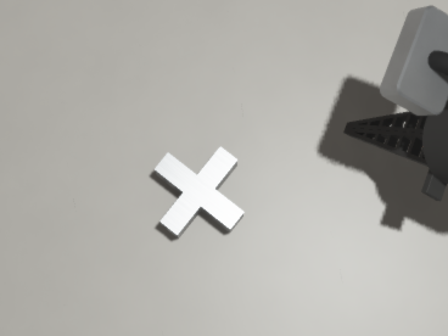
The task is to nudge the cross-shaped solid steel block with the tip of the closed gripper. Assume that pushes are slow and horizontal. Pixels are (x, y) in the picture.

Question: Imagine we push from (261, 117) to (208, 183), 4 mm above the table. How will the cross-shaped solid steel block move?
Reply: It slides along with almost no turn.
